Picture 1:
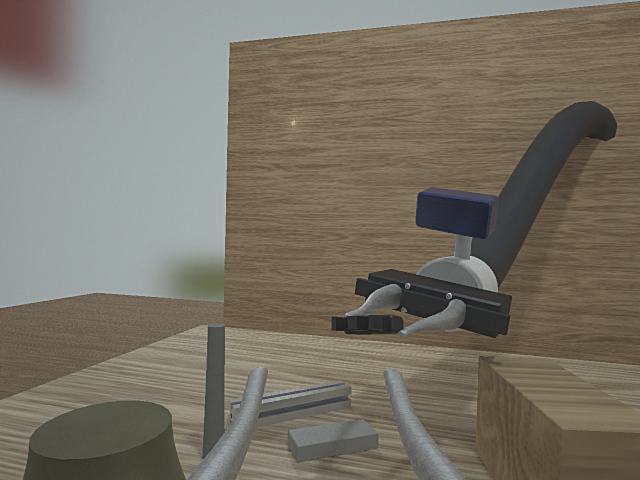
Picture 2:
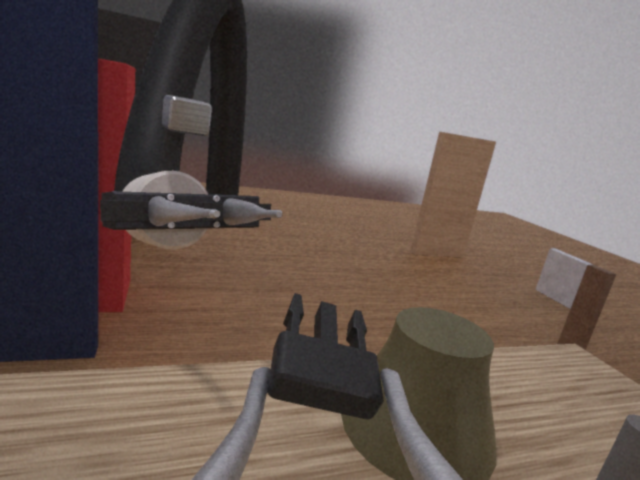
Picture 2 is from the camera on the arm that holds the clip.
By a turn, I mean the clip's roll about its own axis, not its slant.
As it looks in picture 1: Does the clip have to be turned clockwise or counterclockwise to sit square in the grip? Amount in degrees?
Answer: Clockwise, 17 degrees
